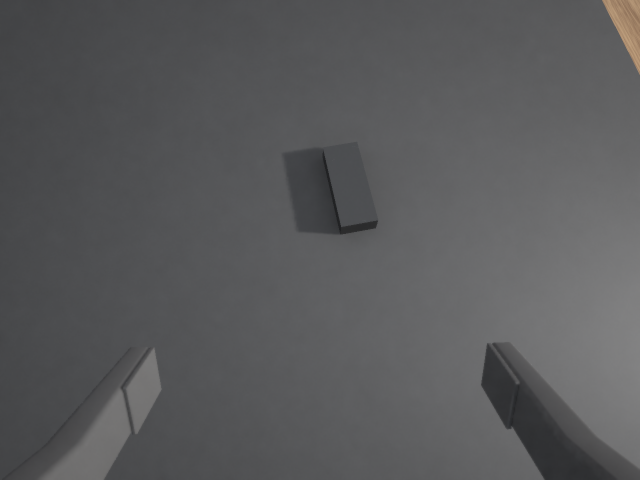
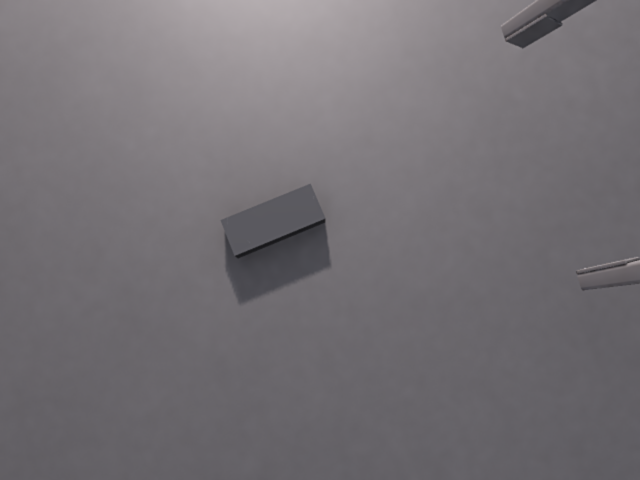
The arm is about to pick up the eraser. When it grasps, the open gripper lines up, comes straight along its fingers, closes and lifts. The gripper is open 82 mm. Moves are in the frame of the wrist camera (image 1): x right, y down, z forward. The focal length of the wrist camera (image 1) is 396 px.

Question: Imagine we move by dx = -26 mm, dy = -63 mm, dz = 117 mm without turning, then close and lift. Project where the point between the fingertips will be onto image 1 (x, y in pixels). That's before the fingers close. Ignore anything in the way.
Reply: (272, 183)

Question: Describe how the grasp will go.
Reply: A finger hits the eraser on the way in.
